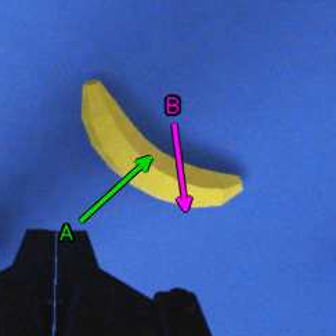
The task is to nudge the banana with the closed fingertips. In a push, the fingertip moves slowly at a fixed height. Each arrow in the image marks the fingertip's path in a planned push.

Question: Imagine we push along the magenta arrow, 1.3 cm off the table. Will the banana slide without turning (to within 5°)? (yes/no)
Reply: no

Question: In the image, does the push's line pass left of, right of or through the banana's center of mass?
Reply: Right of it

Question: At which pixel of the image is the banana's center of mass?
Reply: (151, 161)

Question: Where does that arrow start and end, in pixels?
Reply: From (174, 124) to (185, 209)
